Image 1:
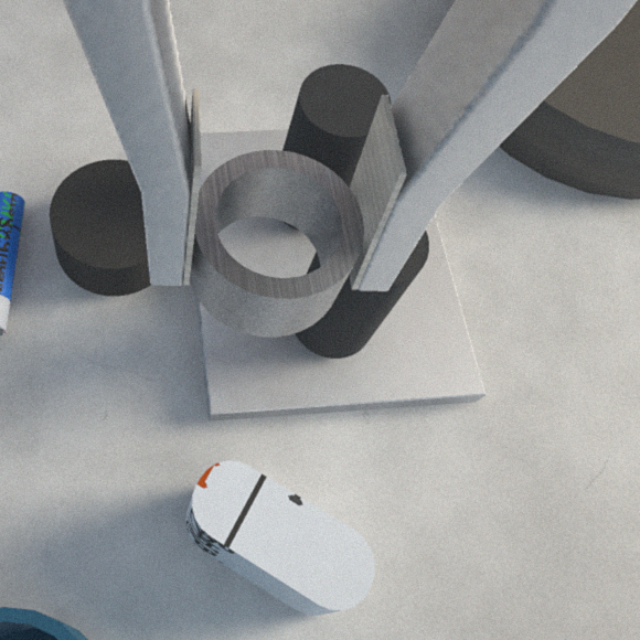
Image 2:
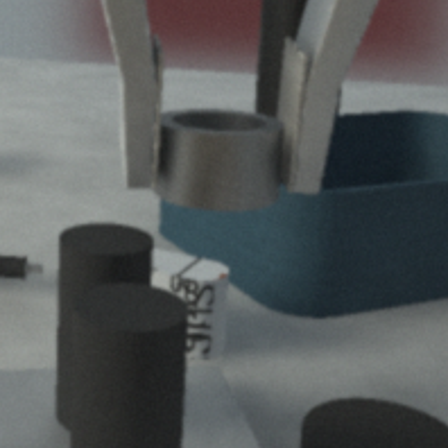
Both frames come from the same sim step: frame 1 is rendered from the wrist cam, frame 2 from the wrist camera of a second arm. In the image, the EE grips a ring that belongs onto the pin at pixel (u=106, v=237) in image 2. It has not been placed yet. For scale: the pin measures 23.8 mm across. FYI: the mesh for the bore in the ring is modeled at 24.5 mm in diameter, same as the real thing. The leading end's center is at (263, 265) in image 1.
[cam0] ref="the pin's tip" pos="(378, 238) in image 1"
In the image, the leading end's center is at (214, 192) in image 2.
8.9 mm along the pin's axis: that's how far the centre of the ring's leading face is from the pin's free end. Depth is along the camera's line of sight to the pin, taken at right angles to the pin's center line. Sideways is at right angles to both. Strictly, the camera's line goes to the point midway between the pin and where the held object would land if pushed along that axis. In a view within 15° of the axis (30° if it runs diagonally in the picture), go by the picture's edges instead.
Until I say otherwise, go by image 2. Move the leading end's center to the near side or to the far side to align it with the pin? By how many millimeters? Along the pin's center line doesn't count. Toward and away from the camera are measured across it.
near side, 15 mm
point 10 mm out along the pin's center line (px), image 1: (391, 216)
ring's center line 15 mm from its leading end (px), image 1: (275, 231)
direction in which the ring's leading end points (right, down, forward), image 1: [-0.04, 0.46, 0.89]
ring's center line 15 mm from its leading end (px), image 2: (218, 136)
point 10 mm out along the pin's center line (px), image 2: (107, 199)
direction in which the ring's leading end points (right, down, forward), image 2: [-0.02, 0.98, 0.20]
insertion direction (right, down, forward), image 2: [-0.02, 0.98, 0.20]
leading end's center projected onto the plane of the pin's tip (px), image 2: (212, 224)
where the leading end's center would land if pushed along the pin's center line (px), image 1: (258, 283)
